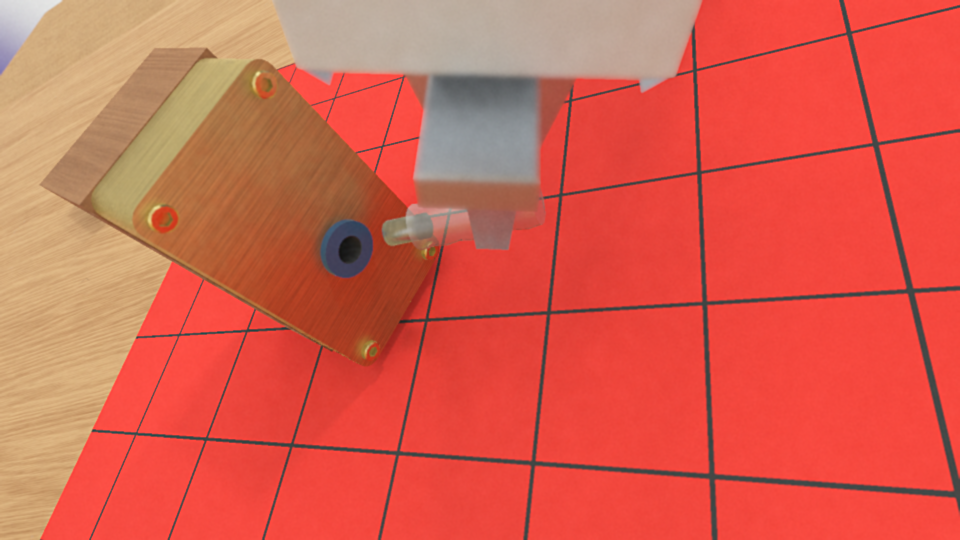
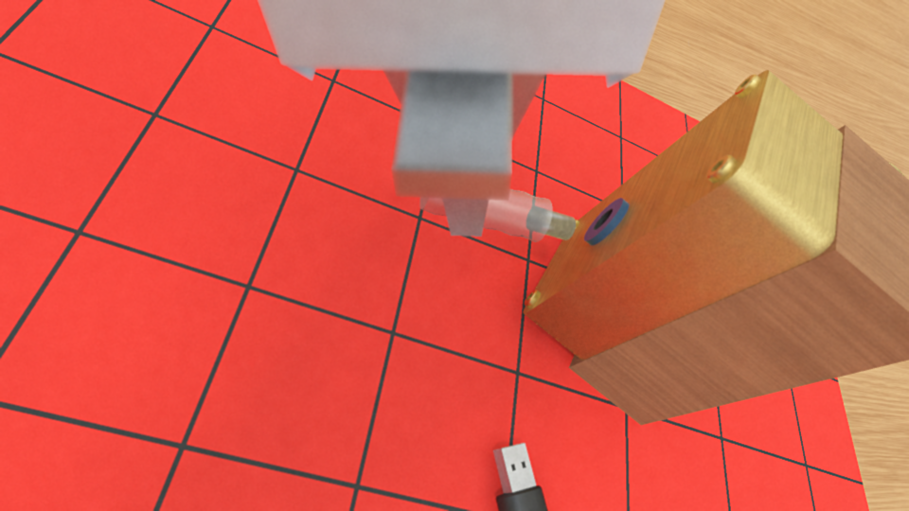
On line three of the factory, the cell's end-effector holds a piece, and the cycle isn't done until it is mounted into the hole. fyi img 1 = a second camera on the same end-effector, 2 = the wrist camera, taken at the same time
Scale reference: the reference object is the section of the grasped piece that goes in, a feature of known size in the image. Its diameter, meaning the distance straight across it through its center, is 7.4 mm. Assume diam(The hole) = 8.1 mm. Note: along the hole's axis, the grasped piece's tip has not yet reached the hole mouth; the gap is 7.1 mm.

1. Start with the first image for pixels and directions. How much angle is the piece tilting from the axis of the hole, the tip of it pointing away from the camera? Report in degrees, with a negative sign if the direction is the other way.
-12
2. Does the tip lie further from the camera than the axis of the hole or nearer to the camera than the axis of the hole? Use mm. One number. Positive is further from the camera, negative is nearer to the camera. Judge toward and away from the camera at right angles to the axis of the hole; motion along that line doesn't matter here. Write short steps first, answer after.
The first image: tip at (388, 233), hole at (350, 249)
The second image: tip at (569, 228), hole at (603, 219)
Let g be the gap along the axis, d the offset away from the first image's camera, and s the offset downward in the first image
s ≈ -8.0 mm
In the first image it looks 8.8 mm out along the axis: 0.64 g + 0.76 d + 0.03 s = 8.8
In the second image it looks 5.7 mm out along the axis: 0.97 g + 0.09 d + 0.21 s = 5.7
Solving: g = 7.1 mm, d = 6.0 mm
Final answer: 6.0
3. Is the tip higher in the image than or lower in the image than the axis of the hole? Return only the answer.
higher
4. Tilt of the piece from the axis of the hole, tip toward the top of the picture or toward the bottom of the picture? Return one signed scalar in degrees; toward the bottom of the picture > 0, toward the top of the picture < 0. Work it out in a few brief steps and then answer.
Tip at (388, 233)
30 mm back along its center line: (482, 213)
If it were straight, that would be at (465, 256)
The difference has a component of 47.7 px toward the top of the picture
At about 3.75 px/mm, that's 47.7 / 3.75 = 12.7 mm
Its tail end leans asin(12.7 / 30) = 25° that way, so its tip points toward the bottom of the picture
Final answer: 25
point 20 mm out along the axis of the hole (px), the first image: (396, 265)
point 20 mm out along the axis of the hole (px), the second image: (553, 178)
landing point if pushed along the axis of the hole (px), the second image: (587, 243)
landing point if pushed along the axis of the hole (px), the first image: (373, 228)
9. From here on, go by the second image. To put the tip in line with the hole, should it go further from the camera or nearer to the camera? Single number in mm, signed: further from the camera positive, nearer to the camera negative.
4.9
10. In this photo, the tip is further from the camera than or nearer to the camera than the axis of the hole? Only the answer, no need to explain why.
nearer
